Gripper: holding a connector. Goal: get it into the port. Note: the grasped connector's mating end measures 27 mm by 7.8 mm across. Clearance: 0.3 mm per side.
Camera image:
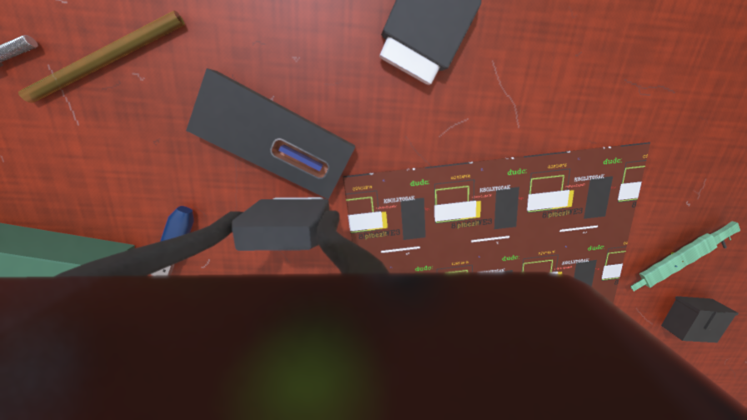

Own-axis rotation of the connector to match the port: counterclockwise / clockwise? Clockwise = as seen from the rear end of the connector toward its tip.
Clockwise
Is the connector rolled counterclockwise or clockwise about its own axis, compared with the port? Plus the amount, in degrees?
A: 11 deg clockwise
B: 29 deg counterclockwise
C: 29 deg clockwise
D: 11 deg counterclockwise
B
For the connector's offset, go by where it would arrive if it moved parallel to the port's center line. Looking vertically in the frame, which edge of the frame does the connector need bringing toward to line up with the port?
The top edge
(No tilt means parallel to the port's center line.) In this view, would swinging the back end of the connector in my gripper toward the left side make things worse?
Yes
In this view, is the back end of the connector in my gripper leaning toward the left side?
Yes
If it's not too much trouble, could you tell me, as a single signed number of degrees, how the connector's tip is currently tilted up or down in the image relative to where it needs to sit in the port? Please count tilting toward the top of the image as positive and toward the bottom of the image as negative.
-2°
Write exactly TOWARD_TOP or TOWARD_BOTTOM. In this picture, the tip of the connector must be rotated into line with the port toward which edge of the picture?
TOWARD_TOP
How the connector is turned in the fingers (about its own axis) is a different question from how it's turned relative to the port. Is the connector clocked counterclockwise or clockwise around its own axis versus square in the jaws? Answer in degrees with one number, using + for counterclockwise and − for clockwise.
0
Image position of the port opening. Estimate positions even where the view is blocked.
[300, 159]
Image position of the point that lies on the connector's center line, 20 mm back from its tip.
[288, 218]
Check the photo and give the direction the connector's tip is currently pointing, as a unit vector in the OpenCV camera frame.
[-0.01, -0.32, 0.95]
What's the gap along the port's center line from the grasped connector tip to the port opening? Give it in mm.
Can't tell exactly from nearly end-on: roughly 0 to 13 mm. A look from the side would help.
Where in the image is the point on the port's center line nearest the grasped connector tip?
[299, 159]
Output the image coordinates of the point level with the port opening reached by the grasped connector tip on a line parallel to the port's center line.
[299, 203]
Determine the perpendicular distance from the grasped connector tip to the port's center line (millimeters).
23
